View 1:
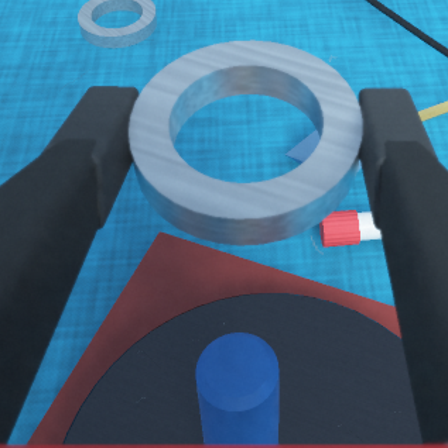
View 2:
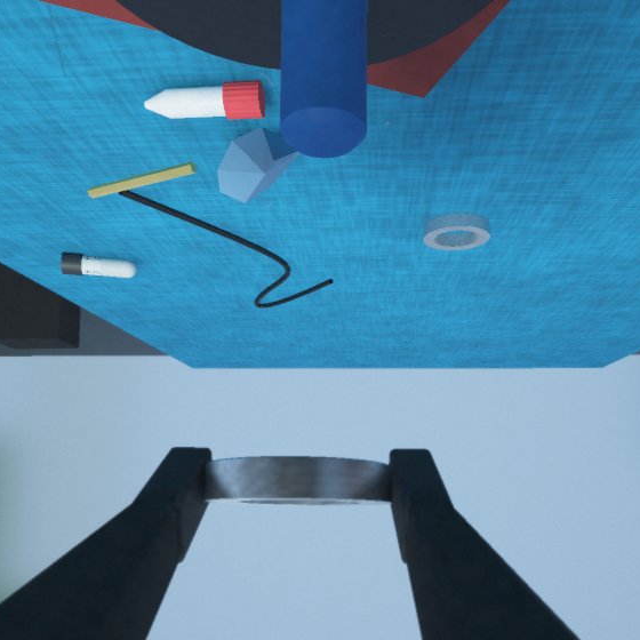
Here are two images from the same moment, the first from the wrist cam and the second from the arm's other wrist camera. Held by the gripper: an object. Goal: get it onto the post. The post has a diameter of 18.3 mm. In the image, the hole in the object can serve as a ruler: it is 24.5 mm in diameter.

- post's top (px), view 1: (237, 365)
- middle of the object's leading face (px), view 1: (247, 148)
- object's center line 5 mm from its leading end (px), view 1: (246, 129)
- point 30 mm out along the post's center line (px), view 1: (232, 285)
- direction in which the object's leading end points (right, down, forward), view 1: [-0.02, 0.73, 0.69]
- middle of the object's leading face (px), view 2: (299, 466)
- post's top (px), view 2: (323, 141)
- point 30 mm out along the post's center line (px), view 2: (321, 280)
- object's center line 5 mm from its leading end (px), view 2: (299, 491)
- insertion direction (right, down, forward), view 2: [0.01, -1.00, 0.09]
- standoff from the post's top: 68.1 mm
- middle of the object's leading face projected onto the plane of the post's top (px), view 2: (304, 141)
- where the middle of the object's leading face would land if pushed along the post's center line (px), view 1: (254, 365)

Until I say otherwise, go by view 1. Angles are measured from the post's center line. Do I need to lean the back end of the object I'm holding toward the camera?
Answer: No.

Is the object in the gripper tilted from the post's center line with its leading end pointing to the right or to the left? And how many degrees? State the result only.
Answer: 0°

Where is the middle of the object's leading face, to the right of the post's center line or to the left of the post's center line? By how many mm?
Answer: right, 3.9 mm

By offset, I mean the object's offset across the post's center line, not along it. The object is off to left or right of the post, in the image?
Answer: Right

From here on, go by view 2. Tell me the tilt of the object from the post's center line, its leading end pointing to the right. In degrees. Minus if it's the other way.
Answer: 0
